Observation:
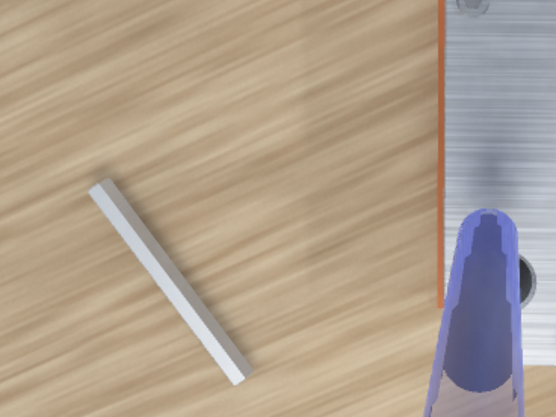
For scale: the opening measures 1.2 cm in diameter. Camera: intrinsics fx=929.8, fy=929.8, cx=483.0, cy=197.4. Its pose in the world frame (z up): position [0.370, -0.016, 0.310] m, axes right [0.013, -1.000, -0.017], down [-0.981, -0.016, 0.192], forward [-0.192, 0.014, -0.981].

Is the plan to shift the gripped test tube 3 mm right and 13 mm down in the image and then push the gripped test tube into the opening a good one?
Not yet. Swing the gripped test tube's back end 2.9° up in the image, pivoting on its tip. Then make that move, and guide it straight in.
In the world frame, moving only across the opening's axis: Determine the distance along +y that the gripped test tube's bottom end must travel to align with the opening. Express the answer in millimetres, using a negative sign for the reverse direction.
-3
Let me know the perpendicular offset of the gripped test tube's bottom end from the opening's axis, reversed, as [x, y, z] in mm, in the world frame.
[-12.6, -3.0, 0.0]
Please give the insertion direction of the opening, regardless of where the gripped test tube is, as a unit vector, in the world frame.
[0.00, 0.00, -1.00]
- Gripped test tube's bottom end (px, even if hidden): (487, 236)
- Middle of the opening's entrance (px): (502, 282)
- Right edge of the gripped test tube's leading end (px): (515, 236)
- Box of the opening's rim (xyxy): [473, 254, 532, 310]
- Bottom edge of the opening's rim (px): (502, 311)
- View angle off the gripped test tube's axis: 16.3°
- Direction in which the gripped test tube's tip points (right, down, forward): [0.03, -0.24, 0.97]
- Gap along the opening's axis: 12 mm
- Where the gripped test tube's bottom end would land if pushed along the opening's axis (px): (488, 221)
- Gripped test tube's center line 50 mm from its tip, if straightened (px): (483, 322)
